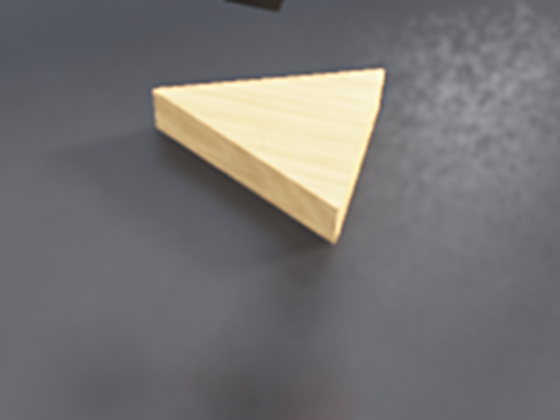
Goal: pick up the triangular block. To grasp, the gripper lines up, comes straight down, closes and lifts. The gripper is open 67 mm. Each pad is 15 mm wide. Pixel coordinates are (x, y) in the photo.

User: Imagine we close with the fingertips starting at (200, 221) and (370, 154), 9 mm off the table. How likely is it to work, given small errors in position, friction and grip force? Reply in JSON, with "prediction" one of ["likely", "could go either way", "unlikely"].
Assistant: {"prediction": "could go either way"}
